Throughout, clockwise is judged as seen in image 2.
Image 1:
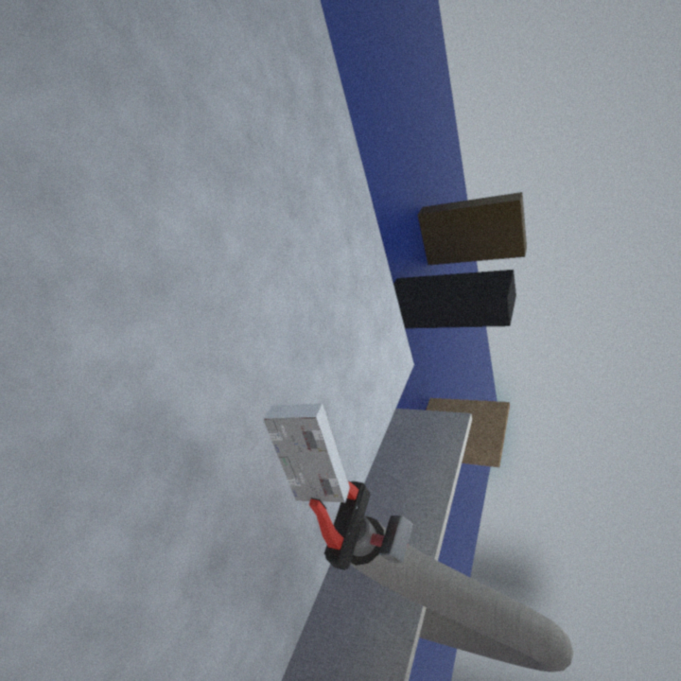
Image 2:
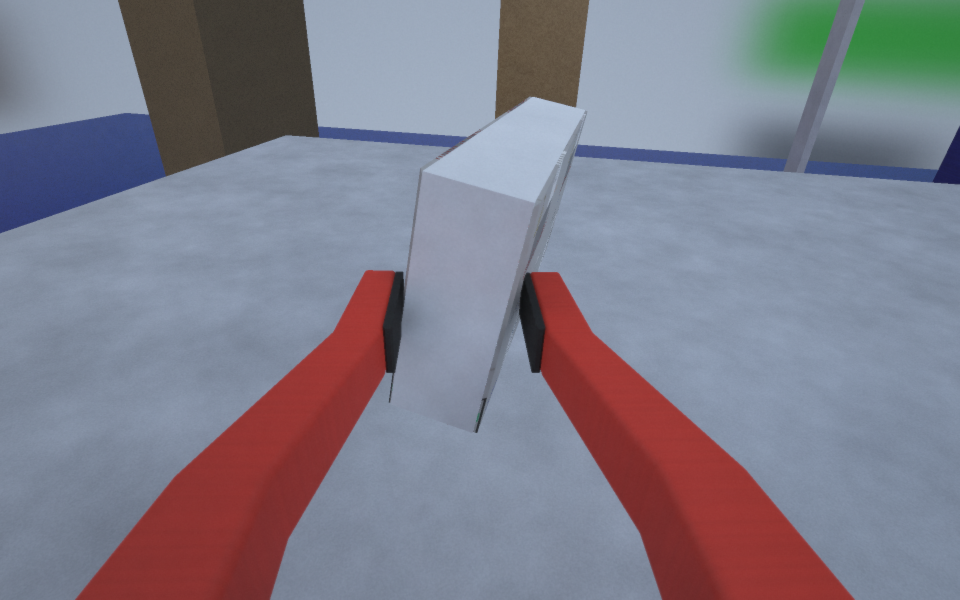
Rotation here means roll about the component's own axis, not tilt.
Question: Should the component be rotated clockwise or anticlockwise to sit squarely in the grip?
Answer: Anticlockwise
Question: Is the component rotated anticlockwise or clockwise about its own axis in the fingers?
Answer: Clockwise
